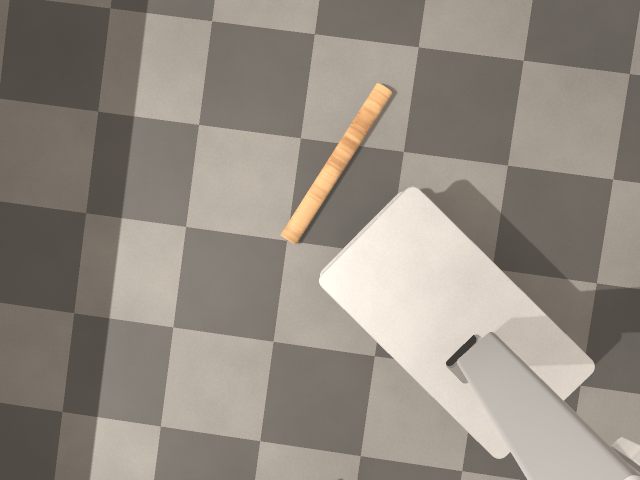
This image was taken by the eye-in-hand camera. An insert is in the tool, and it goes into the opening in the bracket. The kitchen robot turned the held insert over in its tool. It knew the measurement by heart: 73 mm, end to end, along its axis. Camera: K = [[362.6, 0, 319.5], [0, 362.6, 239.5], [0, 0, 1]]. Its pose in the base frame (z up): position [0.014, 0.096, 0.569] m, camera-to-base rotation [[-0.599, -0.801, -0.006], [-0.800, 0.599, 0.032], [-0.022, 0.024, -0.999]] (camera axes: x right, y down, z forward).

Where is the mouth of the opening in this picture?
[470, 358]
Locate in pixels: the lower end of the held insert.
[483, 356]
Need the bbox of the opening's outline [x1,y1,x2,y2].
[443, 332, 498, 385]
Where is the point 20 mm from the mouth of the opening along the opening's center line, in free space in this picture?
[493, 378]
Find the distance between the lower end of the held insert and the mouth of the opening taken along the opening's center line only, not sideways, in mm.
11.3 mm
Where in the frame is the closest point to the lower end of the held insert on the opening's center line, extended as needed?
[482, 369]
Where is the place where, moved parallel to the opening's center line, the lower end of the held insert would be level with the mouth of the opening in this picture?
[471, 346]
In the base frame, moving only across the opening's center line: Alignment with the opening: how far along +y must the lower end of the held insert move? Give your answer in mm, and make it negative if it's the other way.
3.2
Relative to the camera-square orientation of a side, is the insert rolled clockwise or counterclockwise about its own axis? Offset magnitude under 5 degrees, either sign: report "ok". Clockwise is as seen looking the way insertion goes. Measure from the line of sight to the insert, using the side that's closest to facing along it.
Counterclockwise
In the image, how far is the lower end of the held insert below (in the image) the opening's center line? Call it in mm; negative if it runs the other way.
-5.1
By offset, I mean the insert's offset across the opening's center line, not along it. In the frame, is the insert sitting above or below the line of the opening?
Above
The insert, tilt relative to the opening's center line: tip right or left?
Right
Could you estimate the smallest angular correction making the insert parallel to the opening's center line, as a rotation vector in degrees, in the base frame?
[7, 1, 0]
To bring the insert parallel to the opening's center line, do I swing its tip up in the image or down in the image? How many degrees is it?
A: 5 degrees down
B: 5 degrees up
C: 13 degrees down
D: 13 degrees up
A
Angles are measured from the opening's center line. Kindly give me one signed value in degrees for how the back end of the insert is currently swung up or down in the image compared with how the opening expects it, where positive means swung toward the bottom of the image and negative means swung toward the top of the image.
+5°
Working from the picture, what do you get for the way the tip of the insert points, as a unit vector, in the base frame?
[0.02, -0.12, -0.99]
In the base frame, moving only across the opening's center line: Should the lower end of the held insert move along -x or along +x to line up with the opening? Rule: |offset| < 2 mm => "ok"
-x
